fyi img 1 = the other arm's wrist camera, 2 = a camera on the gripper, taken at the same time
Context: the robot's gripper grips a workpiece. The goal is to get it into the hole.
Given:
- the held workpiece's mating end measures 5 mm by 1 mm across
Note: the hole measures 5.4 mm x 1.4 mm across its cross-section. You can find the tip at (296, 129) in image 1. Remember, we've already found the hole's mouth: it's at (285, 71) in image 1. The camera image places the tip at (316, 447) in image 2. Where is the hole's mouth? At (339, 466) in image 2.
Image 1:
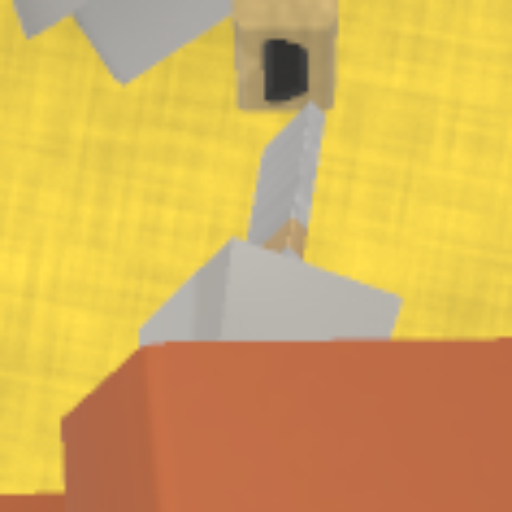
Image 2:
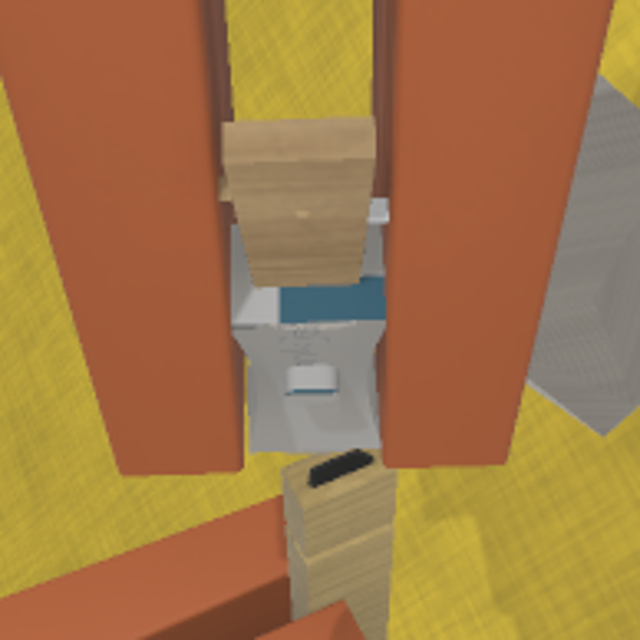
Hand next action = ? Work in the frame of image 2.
Tilt the workpiece's back end 10.3° away from the viewer, pivoting on its tip. Turn it 23.8° anticlockwise, as seen from its back end. Move the workpiece 1.8 mm to the right. Then slide it straight in.
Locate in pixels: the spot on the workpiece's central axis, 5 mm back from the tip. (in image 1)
(277, 244)
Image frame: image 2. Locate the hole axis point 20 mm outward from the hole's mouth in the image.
(337, 311)
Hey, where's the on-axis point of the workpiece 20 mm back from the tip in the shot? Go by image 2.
(309, 329)
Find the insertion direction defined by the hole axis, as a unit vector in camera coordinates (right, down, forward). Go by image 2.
[0.01, 0.54, 0.84]
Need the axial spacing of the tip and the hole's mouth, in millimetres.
3.4
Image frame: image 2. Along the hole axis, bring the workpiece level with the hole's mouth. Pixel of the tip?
(317, 470)
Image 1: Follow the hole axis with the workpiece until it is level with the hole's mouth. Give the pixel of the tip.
(296, 52)
